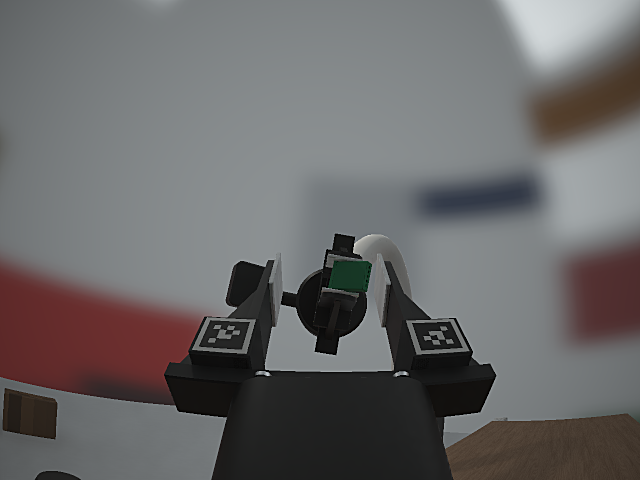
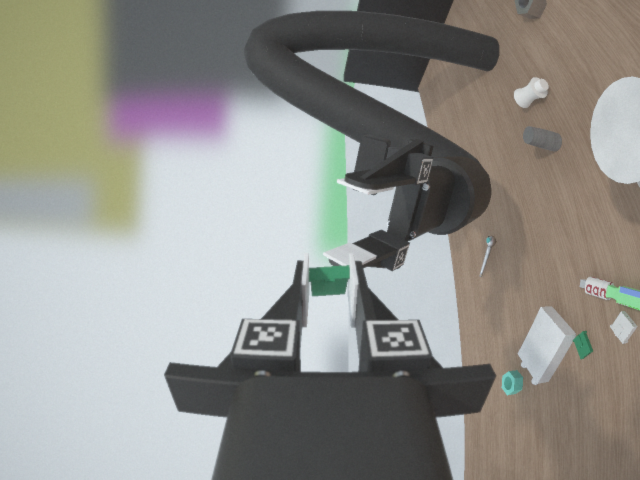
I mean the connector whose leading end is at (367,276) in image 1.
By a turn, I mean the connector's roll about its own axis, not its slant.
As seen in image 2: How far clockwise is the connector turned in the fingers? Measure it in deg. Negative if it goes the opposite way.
-5
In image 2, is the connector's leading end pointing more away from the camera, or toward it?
away
